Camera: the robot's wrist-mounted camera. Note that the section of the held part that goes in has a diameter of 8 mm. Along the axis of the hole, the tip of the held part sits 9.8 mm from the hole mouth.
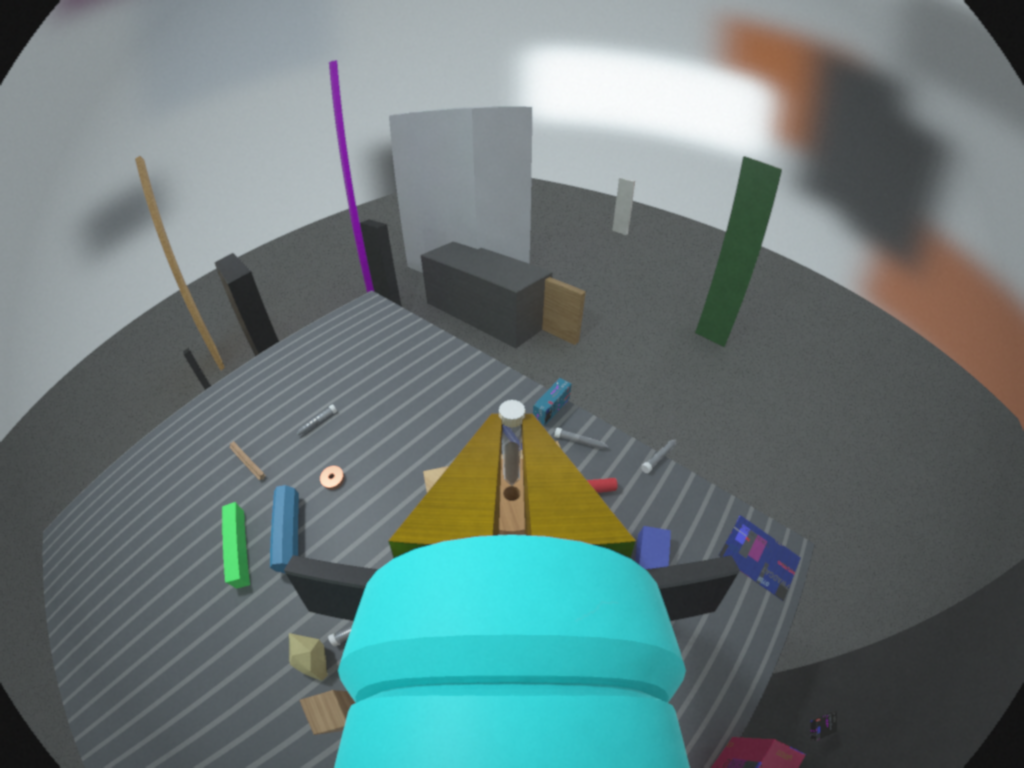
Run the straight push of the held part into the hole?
Yes. It's lined up and straight, so push it straight in.
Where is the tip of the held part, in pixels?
(511, 484)
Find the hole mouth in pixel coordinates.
(511, 493)
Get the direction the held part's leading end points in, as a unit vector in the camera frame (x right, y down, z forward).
[0.00, 0.72, 0.69]
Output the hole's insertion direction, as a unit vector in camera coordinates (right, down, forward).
[0.00, 0.72, 0.69]
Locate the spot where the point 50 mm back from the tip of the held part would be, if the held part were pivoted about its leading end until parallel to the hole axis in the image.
(511, 420)
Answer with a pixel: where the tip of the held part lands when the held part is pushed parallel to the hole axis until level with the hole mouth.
(511, 493)
